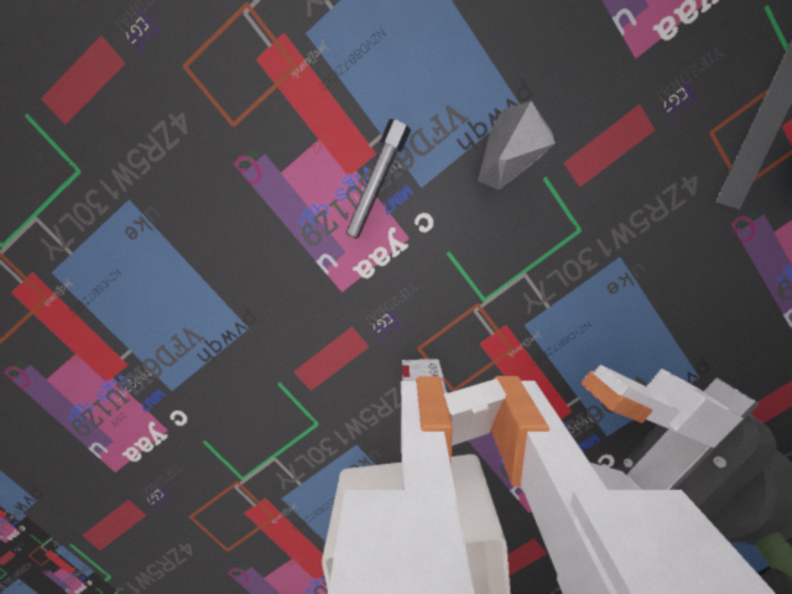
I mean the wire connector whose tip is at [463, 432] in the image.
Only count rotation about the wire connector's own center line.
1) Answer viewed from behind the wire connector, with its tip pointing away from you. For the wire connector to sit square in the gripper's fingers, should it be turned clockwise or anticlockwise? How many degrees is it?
clockwise, 18°
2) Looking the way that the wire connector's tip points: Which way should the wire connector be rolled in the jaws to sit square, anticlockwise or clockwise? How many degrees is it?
clockwise, 18°
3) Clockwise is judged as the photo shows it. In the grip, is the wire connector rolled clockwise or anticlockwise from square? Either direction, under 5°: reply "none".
anticlockwise
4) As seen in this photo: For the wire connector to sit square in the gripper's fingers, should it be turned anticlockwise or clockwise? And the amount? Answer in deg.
clockwise, 18°
